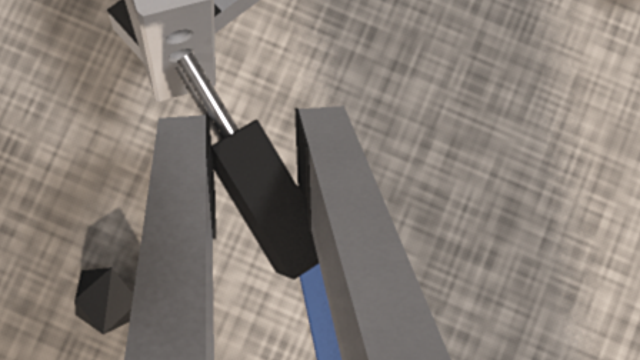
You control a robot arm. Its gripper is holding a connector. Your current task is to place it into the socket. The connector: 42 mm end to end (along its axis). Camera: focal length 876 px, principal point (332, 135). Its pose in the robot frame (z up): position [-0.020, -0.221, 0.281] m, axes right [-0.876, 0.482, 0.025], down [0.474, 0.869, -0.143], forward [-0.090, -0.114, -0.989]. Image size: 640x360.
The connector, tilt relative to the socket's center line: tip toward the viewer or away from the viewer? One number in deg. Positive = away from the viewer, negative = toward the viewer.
-16
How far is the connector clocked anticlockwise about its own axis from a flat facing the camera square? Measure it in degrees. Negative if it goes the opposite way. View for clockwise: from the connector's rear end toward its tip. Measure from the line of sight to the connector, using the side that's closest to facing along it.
-8
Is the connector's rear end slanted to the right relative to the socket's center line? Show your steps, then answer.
Tip at (183, 61)
30 mm back along its center line: (270, 205)
If it were straight, that would be at (233, 218)
The difference has a component of 40.1 px to the right
At about 5.81 px/mm, that's 40.1 / 5.81 = 6.9 mm
Its rear end leans asin(6.9 / 30) = 13° that way, so its tip points to the left
=> yes
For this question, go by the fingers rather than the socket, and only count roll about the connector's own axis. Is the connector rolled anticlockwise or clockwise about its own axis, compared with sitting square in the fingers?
clockwise
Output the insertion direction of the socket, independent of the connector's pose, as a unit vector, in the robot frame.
[-0.17, -0.98, -0.14]
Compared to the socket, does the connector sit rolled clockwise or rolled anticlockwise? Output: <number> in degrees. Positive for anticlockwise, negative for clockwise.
0
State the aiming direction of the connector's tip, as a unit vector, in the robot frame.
[0.05, -0.99, 0.15]
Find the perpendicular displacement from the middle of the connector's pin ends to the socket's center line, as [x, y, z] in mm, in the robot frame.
[-0.3, 0.0, 0.1]
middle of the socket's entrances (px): (180, 46)
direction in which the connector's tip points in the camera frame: [-0.51, -0.86, -0.04]
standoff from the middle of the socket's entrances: 2.8 mm
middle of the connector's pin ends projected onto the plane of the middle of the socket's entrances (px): (179, 46)
